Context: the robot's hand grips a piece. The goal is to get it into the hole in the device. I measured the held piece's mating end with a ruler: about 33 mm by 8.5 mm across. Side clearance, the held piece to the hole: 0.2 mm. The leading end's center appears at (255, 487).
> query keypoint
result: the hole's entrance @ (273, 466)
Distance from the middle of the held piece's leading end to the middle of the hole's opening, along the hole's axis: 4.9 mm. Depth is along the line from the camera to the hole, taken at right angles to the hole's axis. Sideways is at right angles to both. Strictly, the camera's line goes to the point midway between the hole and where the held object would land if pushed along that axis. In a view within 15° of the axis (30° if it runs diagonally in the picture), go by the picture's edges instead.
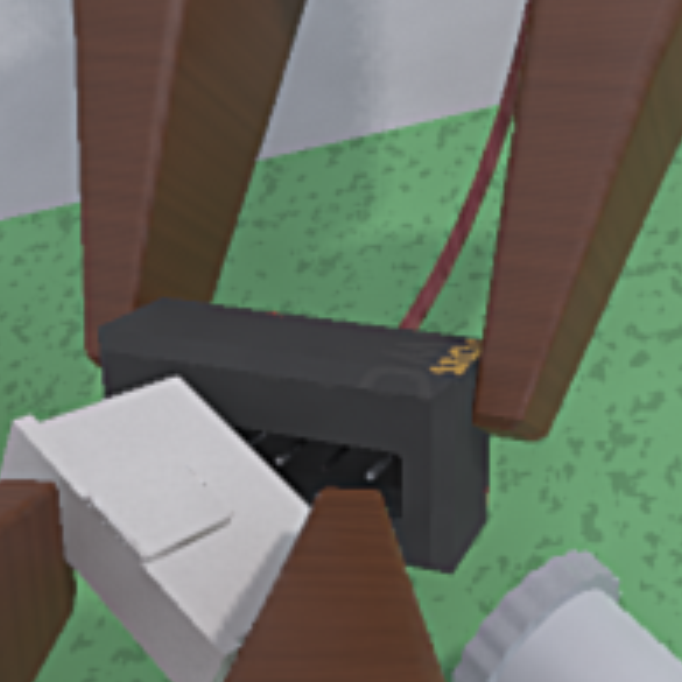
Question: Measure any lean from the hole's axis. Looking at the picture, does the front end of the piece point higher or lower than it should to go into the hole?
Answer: lower

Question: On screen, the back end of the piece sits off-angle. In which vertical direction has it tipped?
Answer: Up

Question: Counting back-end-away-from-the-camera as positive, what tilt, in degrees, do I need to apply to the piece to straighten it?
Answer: -12.1 degrees

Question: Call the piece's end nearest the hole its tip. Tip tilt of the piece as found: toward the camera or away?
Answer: As found, the tip is tilted 12.1° toward the camera.

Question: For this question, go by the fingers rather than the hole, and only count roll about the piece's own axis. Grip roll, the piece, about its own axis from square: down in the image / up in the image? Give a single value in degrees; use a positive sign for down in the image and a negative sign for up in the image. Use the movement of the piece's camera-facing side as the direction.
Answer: 26.9

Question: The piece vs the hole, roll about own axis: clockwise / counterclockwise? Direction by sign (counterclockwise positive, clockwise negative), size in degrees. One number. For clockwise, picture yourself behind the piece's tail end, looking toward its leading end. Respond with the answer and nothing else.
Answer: -26.6

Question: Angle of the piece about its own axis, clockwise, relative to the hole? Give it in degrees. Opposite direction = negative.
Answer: 26.6

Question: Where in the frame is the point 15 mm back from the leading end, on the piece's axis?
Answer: (148, 539)

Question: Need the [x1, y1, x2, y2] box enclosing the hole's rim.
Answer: [150, 412, 402, 522]

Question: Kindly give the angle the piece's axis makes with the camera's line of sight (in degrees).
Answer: 52.7

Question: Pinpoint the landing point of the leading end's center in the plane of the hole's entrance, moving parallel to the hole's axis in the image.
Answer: (276, 470)

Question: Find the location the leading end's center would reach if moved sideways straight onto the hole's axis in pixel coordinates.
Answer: (252, 483)
